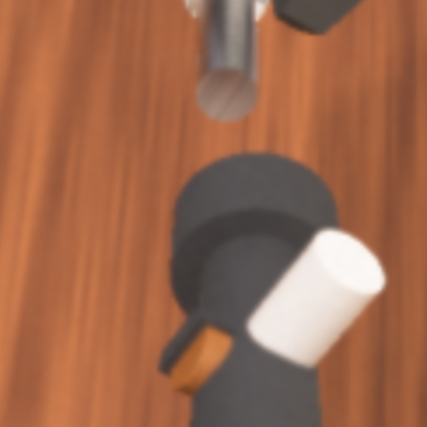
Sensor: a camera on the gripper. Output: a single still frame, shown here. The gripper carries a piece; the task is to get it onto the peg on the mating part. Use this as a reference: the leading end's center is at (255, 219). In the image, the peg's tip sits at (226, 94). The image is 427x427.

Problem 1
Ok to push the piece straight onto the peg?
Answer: Not yet. Shift the piece 2.9 mm to the left and 1.3 mm nearer to the camera. Then slide it straight on.
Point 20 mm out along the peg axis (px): (226, 204)
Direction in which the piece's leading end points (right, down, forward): [0.00, -0.73, 0.69]
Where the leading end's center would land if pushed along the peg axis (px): (253, 104)
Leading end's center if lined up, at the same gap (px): (226, 209)
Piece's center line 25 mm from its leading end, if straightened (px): (258, 386)
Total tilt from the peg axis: 1°
